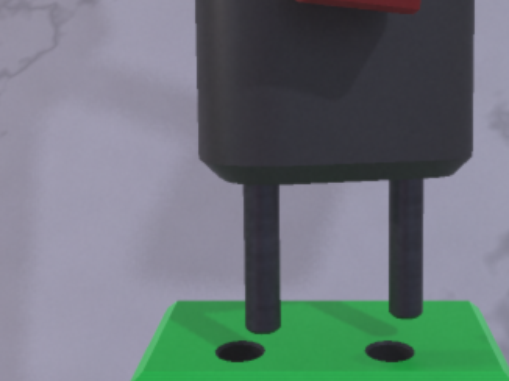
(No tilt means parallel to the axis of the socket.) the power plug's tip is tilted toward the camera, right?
yes
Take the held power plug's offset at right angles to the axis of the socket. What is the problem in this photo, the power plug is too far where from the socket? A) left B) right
B
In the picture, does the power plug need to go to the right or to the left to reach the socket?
It needs to go to the left.
